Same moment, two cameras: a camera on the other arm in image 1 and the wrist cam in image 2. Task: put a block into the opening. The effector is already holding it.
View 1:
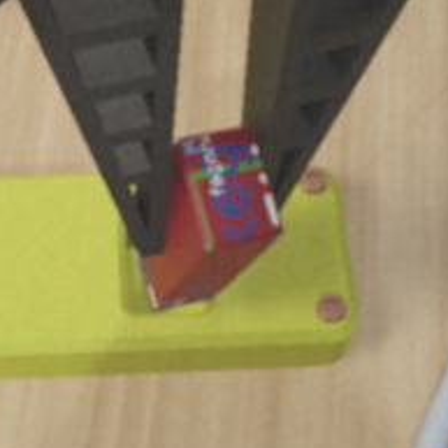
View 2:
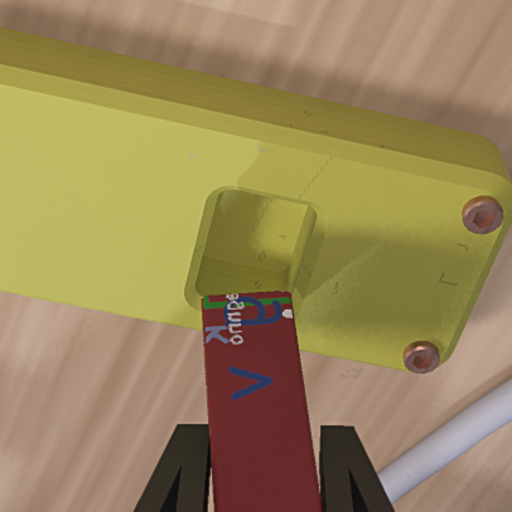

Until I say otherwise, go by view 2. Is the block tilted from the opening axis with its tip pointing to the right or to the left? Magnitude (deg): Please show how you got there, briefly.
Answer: Tip at [245, 328]
20 mm back along its center line: [258, 456]
If it were straight, that would be at [239, 431]
The difference has a component of 20.7 px to the right
At about 8.03 px/mm, that's 20.7 / 8.03 = 2.6 mm
Its tail end leans asin(2.6 / 20) = 7° that way, so its tip points to the left
So: 7° left
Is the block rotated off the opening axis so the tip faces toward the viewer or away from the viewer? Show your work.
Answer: If it were straight, the block would be seen about 39° from end-on
It's seen about 54° from end-on
Its tail end leans 54 - 39 = 15° away from the viewer, so its tip points toward the viewer
So: Toward
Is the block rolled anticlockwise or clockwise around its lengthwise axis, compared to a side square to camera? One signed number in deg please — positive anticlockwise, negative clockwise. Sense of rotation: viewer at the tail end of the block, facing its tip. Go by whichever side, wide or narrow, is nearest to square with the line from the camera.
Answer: -3
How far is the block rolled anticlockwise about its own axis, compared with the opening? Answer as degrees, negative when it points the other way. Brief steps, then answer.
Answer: Across its tip, its midline runs from [207, 330] to [283, 325]
Matched to the opening, that would run from [208, 325] to [282, 330]
So it's rolled about 13° anticlockwise
So: 13
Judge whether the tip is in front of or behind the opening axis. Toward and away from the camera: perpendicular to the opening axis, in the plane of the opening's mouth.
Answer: Behind
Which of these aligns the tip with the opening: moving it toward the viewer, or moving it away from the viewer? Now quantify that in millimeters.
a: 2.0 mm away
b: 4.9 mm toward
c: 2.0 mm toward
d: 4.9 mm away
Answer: b
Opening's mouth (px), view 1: [166, 261]
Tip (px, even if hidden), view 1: [170, 259]
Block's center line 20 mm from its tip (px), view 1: [197, 226]
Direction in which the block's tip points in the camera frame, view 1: [-0.16, 0.28, 0.94]
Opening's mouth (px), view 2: [254, 259]
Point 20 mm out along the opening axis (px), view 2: [249, 348]
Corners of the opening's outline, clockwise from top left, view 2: [219, 192], [320, 213], [286, 320], [191, 301]
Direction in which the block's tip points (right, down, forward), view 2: [-0.09, -0.73, 0.68]
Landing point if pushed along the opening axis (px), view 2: [248, 285]
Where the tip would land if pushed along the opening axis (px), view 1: [169, 285]
